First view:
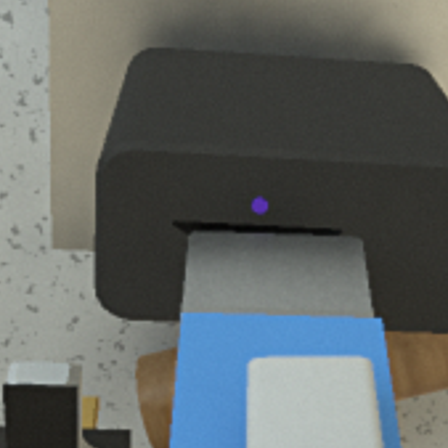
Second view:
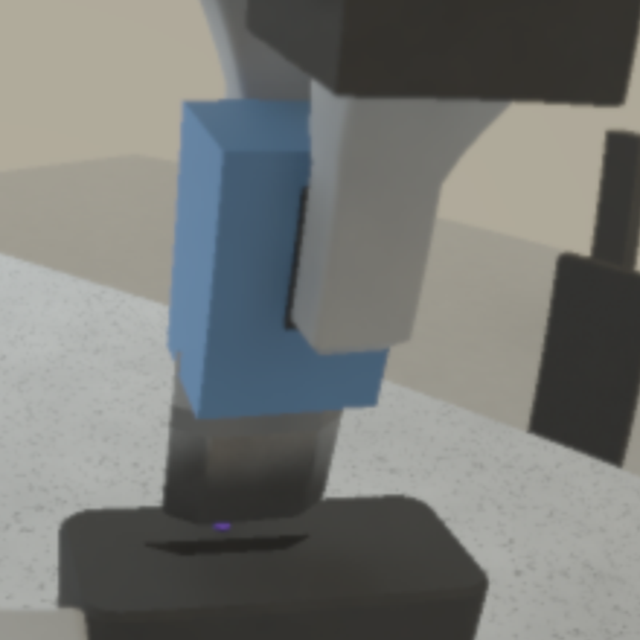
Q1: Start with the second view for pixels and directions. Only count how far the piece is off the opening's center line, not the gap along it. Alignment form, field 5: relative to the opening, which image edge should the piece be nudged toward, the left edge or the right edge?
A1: Left edge

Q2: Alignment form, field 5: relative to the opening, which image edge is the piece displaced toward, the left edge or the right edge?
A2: Right edge

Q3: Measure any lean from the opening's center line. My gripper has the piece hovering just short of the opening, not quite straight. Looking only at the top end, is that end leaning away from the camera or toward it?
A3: Toward the camera.

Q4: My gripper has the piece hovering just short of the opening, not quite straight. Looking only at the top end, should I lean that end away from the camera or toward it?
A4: Away from the camera.

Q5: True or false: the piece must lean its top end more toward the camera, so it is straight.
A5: False

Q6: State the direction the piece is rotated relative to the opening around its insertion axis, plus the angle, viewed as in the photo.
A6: counterclockwise, 2°

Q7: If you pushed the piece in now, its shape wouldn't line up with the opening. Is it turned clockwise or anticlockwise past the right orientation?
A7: It's turned anticlockwise past it.

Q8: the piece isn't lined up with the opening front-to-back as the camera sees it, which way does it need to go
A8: forward, toward the camera

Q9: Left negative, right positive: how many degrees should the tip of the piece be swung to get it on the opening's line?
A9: 3°

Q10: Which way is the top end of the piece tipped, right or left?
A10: It's tipped right.

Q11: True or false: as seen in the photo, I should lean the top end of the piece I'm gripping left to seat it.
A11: True
